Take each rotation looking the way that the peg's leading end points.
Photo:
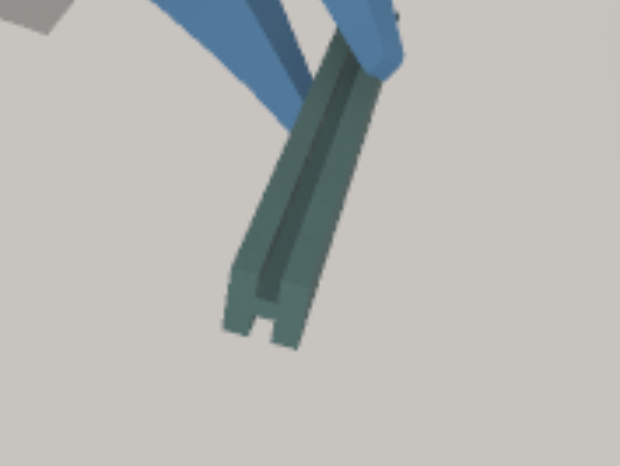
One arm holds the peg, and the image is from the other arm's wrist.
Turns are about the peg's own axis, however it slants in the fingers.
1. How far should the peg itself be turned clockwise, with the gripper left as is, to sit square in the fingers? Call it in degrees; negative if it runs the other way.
-31
